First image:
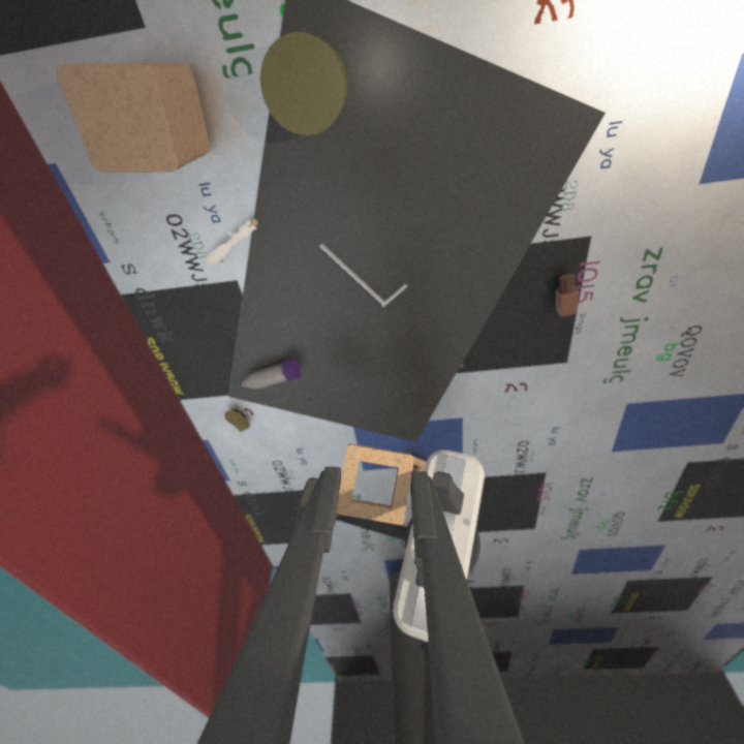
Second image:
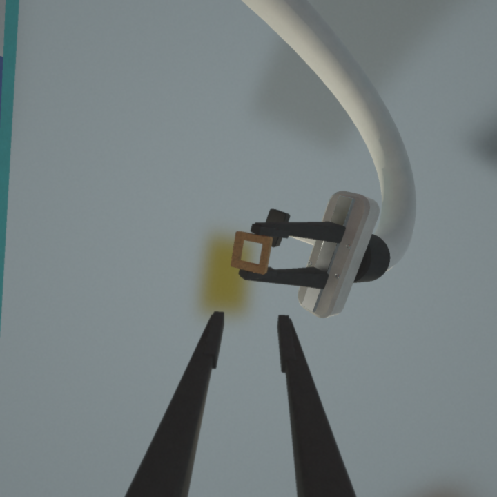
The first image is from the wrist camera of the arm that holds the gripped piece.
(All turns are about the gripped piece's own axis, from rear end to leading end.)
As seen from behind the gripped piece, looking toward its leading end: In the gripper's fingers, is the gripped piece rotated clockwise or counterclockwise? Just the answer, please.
clockwise
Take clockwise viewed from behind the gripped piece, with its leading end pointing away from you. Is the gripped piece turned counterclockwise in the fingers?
no
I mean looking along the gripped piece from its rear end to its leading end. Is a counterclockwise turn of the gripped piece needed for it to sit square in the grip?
yes
